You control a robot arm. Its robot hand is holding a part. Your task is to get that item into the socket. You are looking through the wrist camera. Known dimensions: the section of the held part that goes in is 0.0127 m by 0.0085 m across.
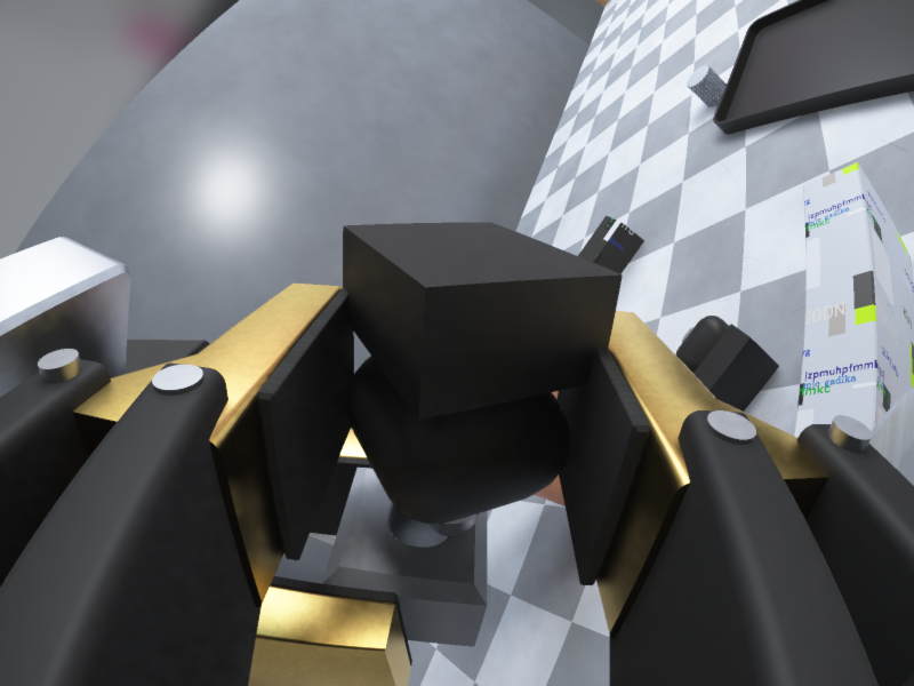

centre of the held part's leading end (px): [444, 514]
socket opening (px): [422, 512]
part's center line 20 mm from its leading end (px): [453, 413]
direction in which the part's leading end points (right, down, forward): [-0.08, 0.91, 0.40]
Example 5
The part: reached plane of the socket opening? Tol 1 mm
yes
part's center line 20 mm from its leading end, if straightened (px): [458, 418]
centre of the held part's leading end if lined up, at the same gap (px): [422, 510]
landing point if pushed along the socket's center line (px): [444, 516]
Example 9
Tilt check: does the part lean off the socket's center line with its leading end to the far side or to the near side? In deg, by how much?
near side, 3°
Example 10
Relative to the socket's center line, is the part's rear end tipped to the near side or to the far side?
far side
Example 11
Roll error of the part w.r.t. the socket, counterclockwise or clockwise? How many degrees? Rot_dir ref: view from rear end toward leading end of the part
counterclockwise, 29°
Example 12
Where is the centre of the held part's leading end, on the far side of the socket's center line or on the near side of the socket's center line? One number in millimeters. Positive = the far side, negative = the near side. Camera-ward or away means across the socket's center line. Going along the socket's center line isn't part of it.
0
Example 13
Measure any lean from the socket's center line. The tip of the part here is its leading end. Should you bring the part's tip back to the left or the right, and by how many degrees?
The left, 2°
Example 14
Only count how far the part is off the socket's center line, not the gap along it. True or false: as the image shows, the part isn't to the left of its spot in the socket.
True
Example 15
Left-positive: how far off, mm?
-4 mm
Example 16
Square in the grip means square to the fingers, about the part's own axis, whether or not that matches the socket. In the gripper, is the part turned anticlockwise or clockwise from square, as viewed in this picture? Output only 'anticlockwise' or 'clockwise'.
anticlockwise
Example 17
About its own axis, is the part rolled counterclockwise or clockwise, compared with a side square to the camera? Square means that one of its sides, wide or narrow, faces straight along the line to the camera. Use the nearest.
counterclockwise
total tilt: 4°
